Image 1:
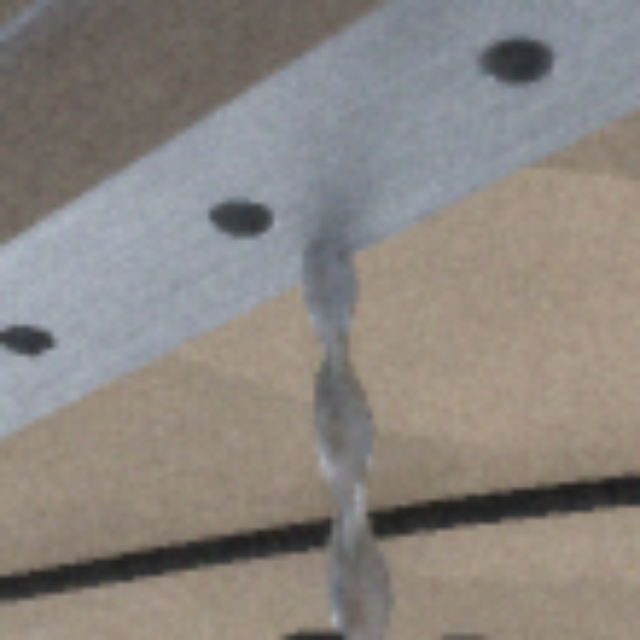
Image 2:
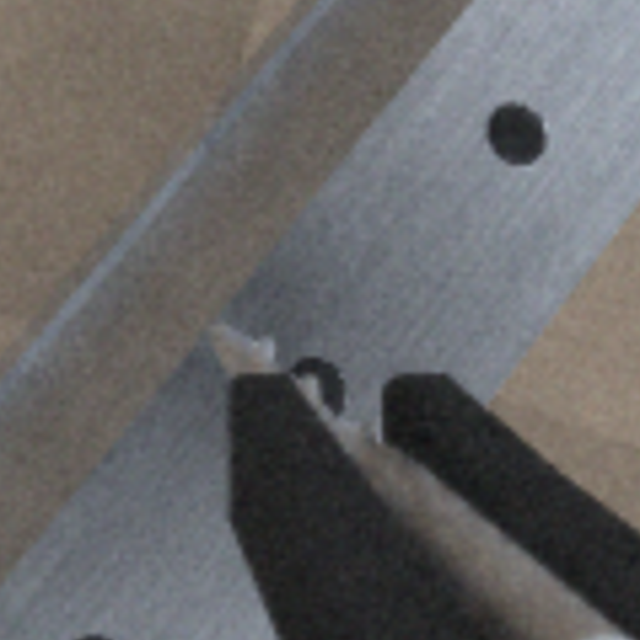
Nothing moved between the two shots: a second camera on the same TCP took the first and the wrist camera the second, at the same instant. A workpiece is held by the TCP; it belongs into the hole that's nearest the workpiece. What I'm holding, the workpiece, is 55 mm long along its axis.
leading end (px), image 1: (327, 251)
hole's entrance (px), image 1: (241, 219)
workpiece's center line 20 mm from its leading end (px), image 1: (355, 549)
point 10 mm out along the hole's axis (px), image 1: (230, 357)
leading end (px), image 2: (235, 344)
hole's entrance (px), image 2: (316, 392)
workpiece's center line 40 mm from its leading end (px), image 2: (459, 551)
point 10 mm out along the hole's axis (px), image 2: (382, 437)
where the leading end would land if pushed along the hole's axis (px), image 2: (233, 343)
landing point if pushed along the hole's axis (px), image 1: (327, 247)

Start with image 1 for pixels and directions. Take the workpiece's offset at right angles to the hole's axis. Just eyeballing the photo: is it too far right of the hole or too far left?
It's too far right.

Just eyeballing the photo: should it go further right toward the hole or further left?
It should go further left.

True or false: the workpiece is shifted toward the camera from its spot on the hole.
False

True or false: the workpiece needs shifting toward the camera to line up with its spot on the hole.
True

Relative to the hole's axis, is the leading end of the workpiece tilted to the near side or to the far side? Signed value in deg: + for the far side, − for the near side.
-1

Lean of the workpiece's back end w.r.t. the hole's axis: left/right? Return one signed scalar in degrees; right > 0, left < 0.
7

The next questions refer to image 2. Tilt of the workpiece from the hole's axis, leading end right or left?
right

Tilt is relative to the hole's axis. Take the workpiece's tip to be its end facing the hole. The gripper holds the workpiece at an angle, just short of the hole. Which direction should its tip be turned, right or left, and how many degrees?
Left, 7 degrees
